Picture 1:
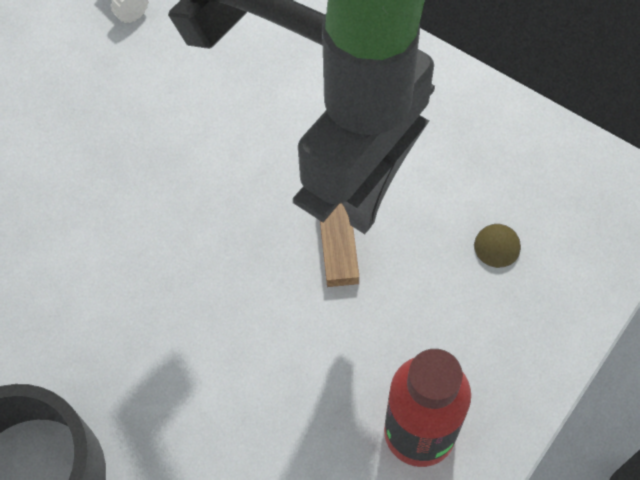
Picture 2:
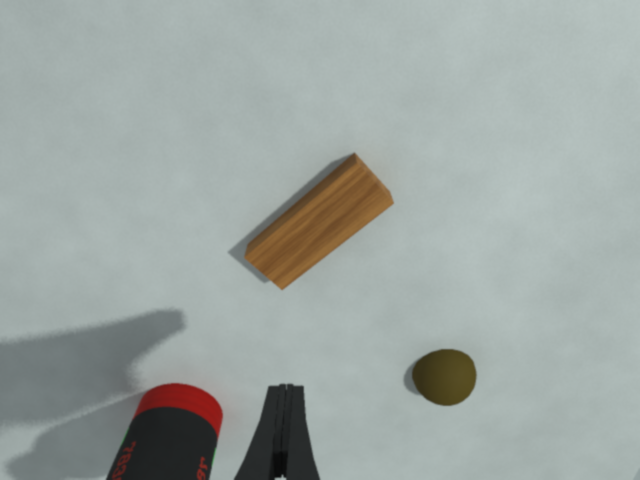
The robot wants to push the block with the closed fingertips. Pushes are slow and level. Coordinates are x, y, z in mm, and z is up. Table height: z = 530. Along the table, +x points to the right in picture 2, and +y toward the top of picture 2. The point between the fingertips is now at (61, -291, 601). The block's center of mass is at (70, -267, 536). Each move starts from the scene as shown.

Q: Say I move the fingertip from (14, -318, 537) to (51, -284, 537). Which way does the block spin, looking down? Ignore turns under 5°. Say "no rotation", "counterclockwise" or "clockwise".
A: no rotation

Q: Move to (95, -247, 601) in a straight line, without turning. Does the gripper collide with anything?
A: No.

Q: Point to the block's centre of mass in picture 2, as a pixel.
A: (316, 224)
